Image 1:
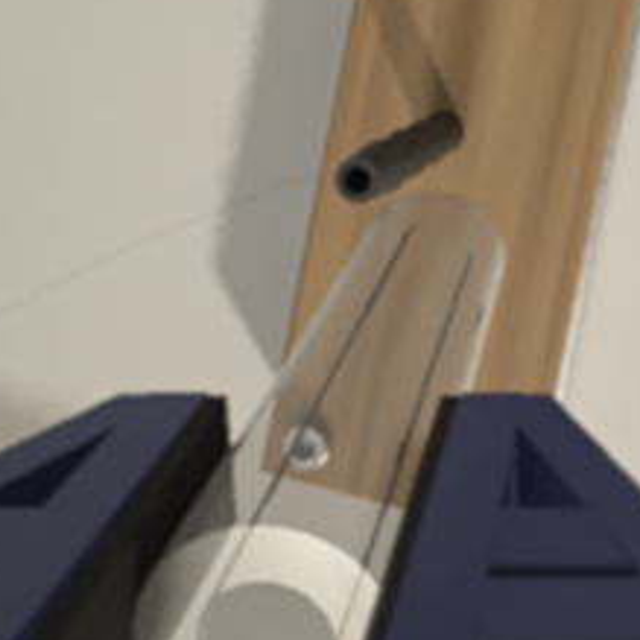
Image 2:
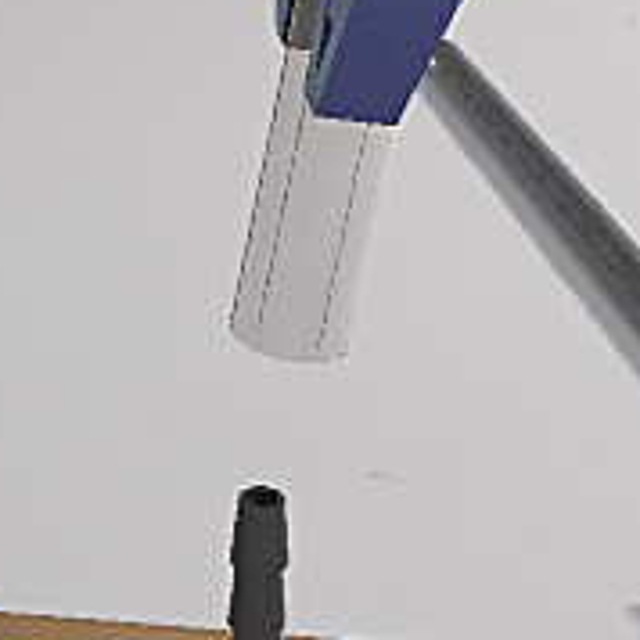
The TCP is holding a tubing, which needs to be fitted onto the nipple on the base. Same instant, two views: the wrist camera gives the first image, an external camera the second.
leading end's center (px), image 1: (435,254)
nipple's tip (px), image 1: (356,180)
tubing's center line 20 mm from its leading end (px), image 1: (364,416)
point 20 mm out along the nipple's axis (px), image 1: (244,242)
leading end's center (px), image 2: (288,338)
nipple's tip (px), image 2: (261,498)
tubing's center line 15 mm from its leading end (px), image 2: (321,180)
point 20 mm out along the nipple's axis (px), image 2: (270,297)
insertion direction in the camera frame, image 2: [0.01, 0.88, 0.47]
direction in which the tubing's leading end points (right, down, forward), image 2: [-0.15, 0.91, 0.38]
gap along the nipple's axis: 10.0 mm
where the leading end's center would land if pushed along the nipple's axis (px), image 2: (283,434)
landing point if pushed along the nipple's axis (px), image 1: (468,221)
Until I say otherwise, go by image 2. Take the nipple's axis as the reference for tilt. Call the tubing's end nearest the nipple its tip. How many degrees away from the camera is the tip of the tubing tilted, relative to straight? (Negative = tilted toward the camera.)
-6.9°
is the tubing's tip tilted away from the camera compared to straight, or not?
no
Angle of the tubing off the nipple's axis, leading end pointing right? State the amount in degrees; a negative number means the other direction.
-8.5
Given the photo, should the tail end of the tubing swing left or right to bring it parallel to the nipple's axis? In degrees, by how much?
left, 8.5°
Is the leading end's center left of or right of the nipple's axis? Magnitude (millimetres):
right, 1.6 mm
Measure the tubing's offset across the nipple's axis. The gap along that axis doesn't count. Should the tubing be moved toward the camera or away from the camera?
toward the camera
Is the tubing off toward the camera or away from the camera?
away from the camera
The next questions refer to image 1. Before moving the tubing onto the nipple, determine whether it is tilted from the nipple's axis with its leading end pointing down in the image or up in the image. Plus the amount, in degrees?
up, 9.6°
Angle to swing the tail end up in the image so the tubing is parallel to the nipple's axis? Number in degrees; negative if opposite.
9.6
